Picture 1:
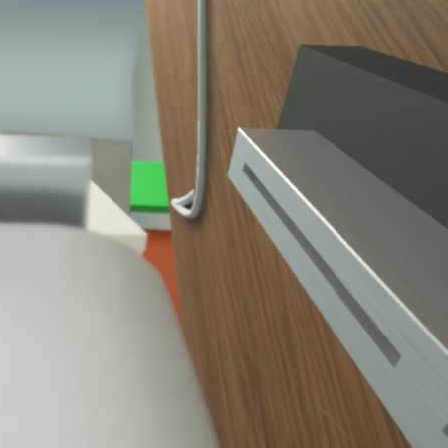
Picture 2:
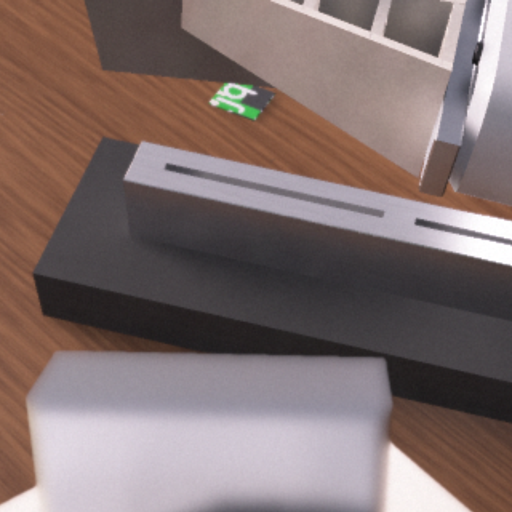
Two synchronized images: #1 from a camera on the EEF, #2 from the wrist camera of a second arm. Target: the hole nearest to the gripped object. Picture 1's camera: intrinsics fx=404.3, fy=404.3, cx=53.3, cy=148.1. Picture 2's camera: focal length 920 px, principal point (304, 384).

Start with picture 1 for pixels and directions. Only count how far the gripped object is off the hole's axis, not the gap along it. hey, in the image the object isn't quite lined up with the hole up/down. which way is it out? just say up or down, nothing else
up
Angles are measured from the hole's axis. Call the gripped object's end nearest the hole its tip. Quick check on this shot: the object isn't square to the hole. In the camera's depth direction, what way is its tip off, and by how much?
Toward the camera, 6.3°
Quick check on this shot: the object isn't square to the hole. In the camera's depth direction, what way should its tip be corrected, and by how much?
Away from the camera, 6.3°
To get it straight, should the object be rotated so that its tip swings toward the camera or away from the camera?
Away from the camera
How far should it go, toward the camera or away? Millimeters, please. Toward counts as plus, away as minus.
+14.2 mm
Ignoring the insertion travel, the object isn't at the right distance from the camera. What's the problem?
It's too far from the camera.
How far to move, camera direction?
14.2 mm toward the camera.
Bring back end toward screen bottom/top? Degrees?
Toward screen bottom, 3.9°
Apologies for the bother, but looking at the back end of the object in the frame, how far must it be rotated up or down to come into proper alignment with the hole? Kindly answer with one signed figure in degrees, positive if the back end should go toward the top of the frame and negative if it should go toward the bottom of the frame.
-3.9°
